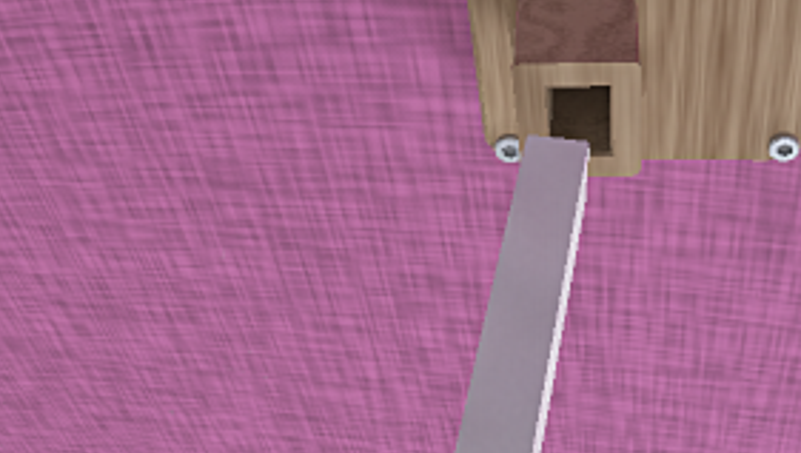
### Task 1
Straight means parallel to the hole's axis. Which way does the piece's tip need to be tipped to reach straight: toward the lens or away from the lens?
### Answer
Away from the lens, by 5°.
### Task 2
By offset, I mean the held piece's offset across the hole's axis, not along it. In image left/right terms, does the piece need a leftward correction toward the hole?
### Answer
No
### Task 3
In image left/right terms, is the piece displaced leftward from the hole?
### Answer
Yes
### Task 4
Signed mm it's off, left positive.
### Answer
3.2 mm
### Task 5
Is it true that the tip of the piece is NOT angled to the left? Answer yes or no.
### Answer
yes
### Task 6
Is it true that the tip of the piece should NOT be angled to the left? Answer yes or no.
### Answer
no
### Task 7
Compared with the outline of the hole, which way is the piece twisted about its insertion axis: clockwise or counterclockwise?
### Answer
It's twisted clockwise.
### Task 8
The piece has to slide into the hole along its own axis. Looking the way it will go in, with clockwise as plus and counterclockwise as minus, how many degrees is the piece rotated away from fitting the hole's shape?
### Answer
+4°
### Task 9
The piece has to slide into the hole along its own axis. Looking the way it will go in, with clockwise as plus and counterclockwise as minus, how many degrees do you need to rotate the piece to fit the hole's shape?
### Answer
-4°
